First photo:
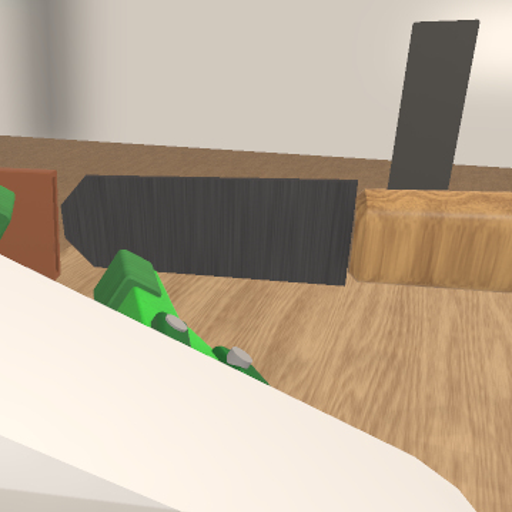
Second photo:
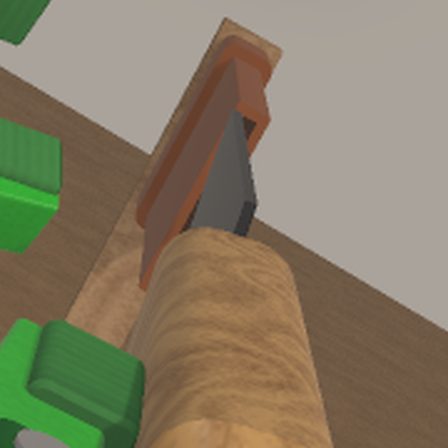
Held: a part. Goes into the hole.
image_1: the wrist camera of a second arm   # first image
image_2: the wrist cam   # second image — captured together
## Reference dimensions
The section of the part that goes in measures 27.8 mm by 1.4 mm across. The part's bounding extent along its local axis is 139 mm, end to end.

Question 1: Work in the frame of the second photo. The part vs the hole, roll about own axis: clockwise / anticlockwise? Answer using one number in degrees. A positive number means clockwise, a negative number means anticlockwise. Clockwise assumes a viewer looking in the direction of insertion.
-10

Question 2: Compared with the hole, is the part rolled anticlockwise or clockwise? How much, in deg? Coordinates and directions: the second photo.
Anticlockwise, 10°

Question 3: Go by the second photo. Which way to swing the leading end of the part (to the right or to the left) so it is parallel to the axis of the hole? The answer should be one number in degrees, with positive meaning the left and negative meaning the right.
0

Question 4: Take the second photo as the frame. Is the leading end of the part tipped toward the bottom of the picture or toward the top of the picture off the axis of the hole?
Down

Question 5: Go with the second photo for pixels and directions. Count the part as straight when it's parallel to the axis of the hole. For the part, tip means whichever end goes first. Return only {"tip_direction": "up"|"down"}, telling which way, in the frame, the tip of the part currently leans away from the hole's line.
{"tip_direction": "down"}
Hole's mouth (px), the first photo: [55, 226]
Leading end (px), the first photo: [63, 221]
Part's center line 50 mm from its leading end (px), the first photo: [250, 230]
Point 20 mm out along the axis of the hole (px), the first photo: [124, 231]
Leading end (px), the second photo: [204, 194]
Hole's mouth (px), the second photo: [203, 204]
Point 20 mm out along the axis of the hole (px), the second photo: [203, 238]
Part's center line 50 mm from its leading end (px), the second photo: [206, 274]
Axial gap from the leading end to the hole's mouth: 2.7 mm
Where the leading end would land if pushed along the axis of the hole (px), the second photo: [204, 190]
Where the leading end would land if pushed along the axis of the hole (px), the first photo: [54, 220]

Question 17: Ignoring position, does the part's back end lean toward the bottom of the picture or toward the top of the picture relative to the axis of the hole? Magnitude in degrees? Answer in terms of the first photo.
Up, 1°
